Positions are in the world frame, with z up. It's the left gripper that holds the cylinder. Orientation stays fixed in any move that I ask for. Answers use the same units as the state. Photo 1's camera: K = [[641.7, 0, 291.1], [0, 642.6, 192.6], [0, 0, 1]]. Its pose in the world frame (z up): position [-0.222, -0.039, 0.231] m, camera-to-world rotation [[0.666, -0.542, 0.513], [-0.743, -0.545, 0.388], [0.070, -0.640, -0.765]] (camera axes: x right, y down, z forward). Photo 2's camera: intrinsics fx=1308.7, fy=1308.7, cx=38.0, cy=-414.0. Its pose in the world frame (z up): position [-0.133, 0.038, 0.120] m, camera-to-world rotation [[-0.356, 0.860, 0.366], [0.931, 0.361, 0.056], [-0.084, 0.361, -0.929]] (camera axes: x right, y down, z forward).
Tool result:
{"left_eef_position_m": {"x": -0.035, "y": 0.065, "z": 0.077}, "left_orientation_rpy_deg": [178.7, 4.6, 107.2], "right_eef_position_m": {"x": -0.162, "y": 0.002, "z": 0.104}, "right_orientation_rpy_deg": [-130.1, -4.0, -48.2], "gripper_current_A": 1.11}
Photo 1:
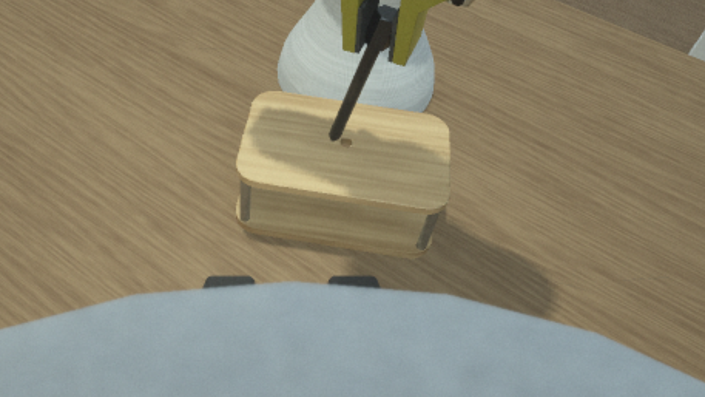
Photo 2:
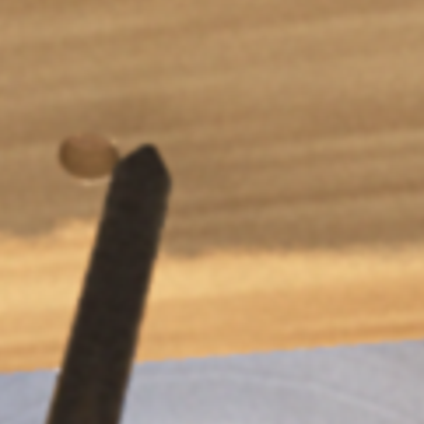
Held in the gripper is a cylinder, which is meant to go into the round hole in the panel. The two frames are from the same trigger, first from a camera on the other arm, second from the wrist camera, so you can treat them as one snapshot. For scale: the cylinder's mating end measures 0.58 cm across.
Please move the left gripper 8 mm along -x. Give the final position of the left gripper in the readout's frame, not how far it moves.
{"x": -0.043, "y": 0.065, "z": 0.077}
